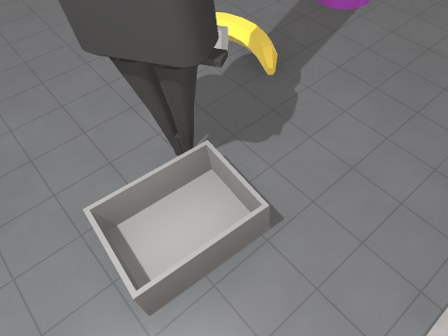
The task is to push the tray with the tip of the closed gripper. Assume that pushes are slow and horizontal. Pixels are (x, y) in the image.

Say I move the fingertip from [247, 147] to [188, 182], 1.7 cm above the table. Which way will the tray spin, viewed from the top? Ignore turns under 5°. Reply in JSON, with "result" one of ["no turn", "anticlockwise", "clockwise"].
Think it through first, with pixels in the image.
In the image, it goes mostly left.
The center of mass is at [182, 222].
The push's line passes above the center of mass.
Pushing left, above the center of mass, turns it counterclockwise.
Answer: {"result": "anticlockwise"}
